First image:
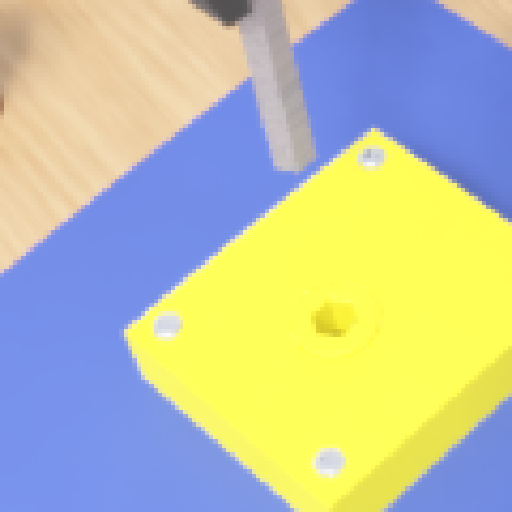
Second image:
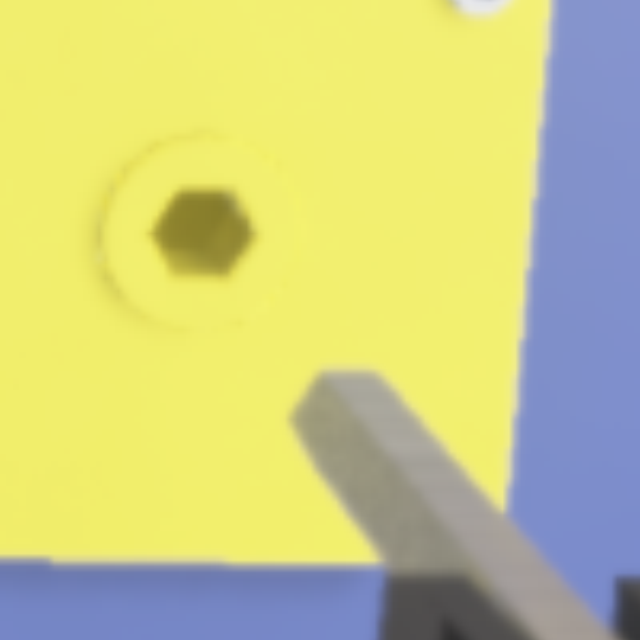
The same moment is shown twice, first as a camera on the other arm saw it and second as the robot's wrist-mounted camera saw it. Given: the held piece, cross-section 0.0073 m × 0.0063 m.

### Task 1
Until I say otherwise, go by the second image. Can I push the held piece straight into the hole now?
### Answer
Yes. It's lined up and straight, so slide it straight in.
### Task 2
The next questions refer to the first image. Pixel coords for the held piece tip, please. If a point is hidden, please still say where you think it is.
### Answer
(294, 156)
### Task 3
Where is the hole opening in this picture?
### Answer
(334, 317)
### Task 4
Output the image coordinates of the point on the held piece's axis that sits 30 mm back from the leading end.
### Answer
(258, 11)
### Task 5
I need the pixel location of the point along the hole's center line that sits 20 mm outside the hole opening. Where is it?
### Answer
(316, 242)
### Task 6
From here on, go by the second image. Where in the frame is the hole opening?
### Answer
(202, 236)
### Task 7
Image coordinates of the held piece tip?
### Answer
(343, 416)
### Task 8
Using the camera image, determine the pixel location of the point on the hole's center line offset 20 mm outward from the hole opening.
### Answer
(262, 314)
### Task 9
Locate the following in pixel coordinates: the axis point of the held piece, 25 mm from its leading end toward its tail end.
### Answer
(469, 574)
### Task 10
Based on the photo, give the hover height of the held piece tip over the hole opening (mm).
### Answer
40.7 mm
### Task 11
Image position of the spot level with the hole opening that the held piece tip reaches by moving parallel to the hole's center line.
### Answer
(205, 238)
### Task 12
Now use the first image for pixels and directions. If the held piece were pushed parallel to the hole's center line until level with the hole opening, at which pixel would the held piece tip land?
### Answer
(333, 317)
